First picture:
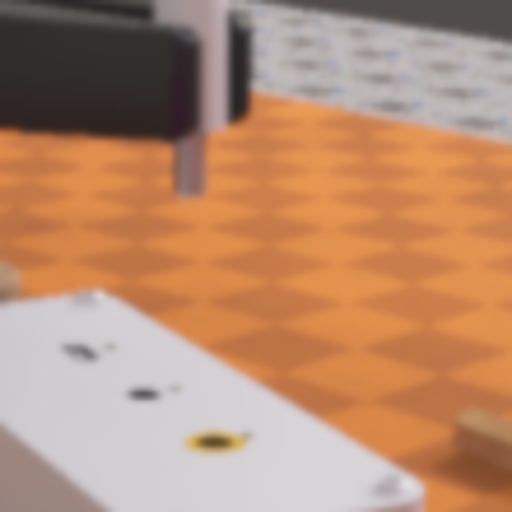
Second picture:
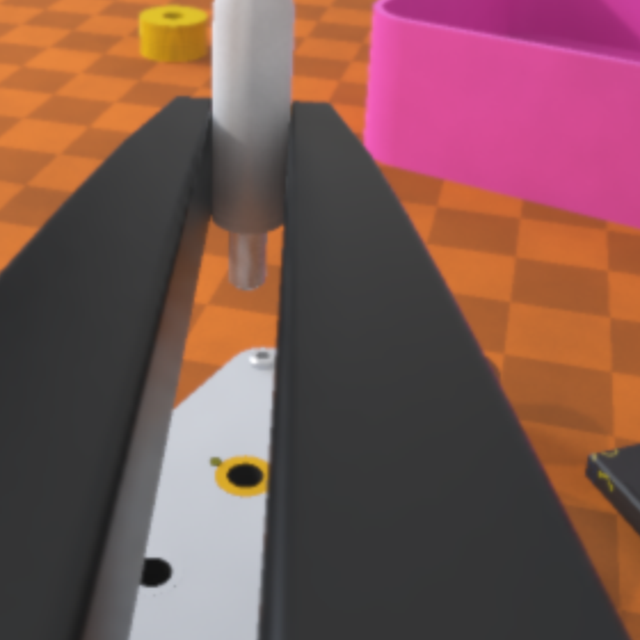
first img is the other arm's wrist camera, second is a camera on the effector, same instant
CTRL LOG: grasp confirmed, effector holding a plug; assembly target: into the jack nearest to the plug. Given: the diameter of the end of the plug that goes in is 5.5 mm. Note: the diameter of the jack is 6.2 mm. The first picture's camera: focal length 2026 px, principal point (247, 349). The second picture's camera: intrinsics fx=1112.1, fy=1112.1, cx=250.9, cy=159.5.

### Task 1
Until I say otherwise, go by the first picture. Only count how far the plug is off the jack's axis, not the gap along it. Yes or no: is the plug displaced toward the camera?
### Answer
No

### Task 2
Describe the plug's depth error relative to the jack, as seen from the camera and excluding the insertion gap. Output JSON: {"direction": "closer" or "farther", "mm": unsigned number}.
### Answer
{"direction": "farther", "mm": 3.2}

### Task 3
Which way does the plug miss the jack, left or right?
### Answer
left
